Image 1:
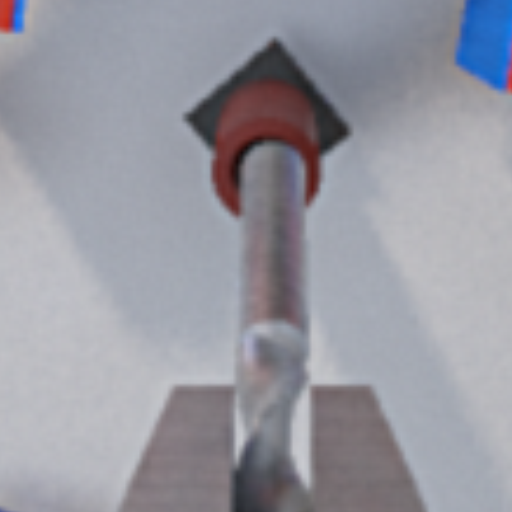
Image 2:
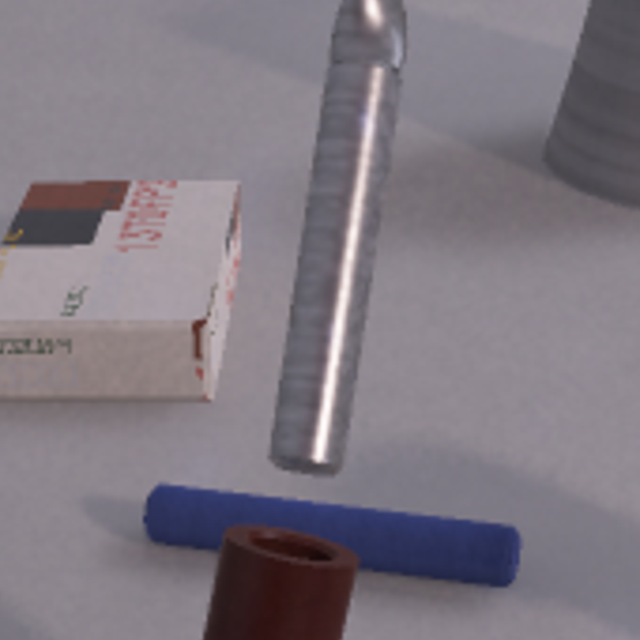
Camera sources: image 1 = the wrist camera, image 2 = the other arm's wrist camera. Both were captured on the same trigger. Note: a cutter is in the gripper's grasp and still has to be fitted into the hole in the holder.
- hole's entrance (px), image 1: (266, 172)
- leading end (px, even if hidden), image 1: (273, 166)
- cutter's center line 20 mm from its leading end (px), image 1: (273, 280)
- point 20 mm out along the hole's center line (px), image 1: (265, 219)
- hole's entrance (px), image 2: (292, 545)
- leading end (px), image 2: (304, 470)
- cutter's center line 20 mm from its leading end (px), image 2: (343, 213)
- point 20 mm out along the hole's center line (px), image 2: (345, 294)
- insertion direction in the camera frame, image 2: [-0.21, 0.92, 0.34]
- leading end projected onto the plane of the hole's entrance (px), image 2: (287, 550)
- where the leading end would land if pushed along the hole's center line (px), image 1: (273, 153)
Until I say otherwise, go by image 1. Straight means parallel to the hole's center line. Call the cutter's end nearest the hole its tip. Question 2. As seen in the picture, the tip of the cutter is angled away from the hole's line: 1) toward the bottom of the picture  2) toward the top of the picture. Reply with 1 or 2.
2
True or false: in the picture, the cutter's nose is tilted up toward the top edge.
True
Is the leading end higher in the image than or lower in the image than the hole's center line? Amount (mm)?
1.9 mm higher
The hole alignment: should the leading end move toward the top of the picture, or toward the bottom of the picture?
down
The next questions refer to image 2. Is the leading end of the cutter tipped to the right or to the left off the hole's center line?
right
